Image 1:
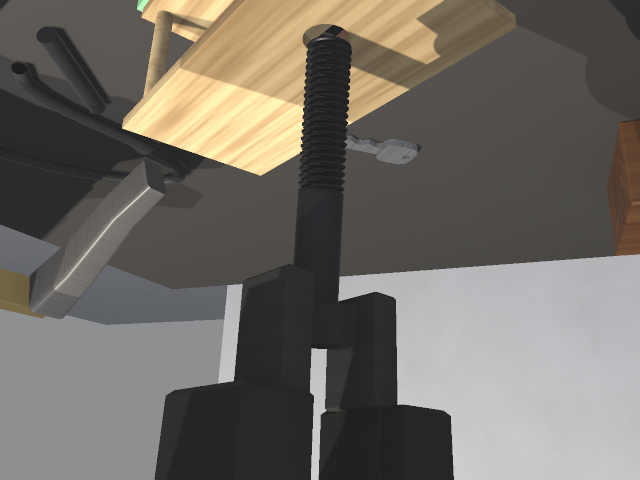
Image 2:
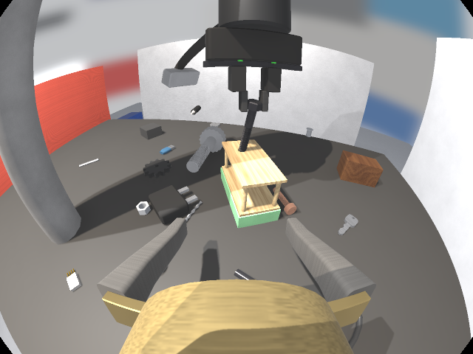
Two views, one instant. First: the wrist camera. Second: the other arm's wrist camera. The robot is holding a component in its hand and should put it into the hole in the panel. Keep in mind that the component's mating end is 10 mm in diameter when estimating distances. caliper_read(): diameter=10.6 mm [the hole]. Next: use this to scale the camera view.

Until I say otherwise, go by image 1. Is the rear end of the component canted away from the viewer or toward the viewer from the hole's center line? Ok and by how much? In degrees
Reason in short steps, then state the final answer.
If it were straight, the component would be seen about 53° from end-on
It's seen about 64° from end-on
Its rear end leans 64 - 53 = 11° away from the viewer, so its leading end points toward the viewer
Answer: Away, 11 degrees

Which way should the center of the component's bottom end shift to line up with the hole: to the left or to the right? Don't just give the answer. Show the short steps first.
Leading end at (329, 45), hole at (326, 40)
Gap along the axis ≈ 1.0 mm
Pushed straight in, it lands at (329, 41)
Its miss has a component of 3.1 px to the right
Scale that way ≈ 4.59 px/mm
Offset = 3.1 / 4.59 = 0.7 mm
Answer: Left

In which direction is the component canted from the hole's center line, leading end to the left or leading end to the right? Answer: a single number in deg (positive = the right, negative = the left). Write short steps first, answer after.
Leading end at (329, 45)
50 mm back along its center line: (316, 275)
If it were straight, that would be at (320, 266)
The difference has a component of 3.8 px to the left
At about 5.07 px/mm, that's 3.8 / 5.07 = 0.7 mm
Its rear end leans asin(0.7 / 50) = 1° that way, so its leading end points to the right
Answer: +1
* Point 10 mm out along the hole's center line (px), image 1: (325, 79)
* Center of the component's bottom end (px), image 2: (242, 149)
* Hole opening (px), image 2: (241, 150)
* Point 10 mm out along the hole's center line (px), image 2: (242, 142)
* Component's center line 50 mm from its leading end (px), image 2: (251, 113)
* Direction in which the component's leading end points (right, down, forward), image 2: [-0.19, 0.71, 0.67]
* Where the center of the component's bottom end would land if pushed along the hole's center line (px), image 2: (242, 149)

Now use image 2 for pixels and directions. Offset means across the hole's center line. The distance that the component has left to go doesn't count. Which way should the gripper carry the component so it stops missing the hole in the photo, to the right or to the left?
It should carry it to the left.

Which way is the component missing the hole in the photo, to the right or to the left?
It's missing it to the right.
